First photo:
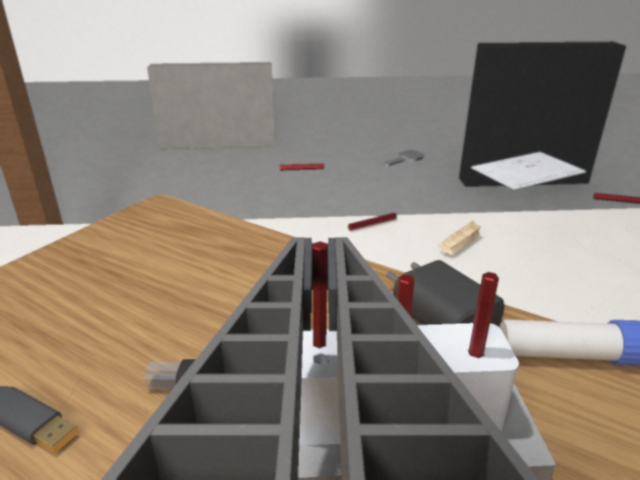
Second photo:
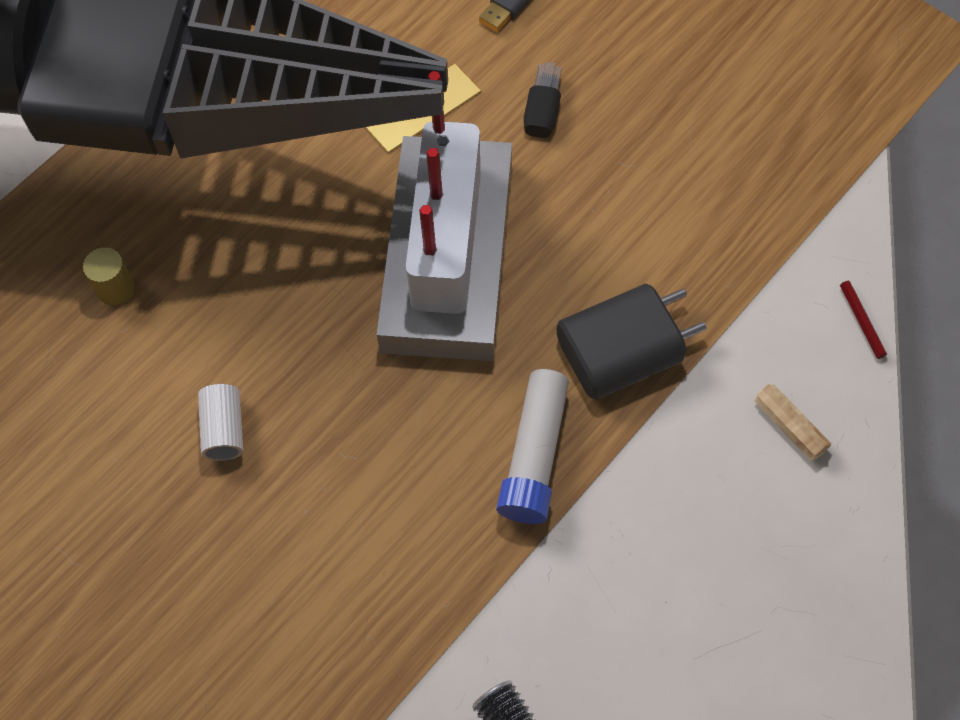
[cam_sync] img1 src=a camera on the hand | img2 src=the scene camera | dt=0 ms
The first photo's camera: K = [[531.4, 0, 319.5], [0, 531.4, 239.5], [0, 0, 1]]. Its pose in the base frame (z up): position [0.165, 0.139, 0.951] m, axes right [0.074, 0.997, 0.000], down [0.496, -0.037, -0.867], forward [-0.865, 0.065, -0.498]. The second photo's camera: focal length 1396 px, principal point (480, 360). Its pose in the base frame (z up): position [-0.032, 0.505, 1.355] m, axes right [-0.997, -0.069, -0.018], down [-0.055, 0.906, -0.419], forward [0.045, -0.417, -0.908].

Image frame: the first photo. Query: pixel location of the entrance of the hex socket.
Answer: (321, 358)
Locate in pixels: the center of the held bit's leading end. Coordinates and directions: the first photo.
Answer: (319, 344)
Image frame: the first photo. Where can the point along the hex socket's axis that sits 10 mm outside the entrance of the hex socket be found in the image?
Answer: (321, 336)
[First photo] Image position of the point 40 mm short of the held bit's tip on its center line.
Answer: (320, 246)
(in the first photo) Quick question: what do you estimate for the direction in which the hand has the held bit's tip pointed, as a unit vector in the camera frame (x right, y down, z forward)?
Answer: [-0.01, 0.87, 0.50]
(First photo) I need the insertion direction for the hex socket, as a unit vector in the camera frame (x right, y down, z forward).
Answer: [0.00, 0.87, 0.50]
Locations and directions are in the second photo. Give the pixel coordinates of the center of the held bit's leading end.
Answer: (439, 129)
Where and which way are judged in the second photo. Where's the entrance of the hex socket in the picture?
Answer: (442, 140)
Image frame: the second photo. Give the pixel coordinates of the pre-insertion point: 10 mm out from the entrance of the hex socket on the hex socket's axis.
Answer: (441, 128)
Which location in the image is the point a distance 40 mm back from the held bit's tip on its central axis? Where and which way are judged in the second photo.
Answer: (434, 76)
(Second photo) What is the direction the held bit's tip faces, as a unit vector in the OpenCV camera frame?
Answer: [0.02, 0.41, 0.91]
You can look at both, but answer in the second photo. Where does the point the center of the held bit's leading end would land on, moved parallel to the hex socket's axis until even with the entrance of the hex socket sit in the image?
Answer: (439, 139)
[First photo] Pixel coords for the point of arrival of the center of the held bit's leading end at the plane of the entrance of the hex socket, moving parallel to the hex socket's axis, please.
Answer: (319, 360)
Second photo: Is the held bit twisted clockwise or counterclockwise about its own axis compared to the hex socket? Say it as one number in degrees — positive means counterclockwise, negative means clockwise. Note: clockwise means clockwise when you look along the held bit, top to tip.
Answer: -3
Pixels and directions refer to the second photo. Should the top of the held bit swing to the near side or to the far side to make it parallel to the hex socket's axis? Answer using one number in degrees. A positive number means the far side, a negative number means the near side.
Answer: 0
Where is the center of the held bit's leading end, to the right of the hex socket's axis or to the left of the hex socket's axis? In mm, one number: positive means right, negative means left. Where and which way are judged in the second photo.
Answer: -1.3
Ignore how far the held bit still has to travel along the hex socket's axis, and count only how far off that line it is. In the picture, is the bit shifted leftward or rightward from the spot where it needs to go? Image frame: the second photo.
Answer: It's shifted leftward.
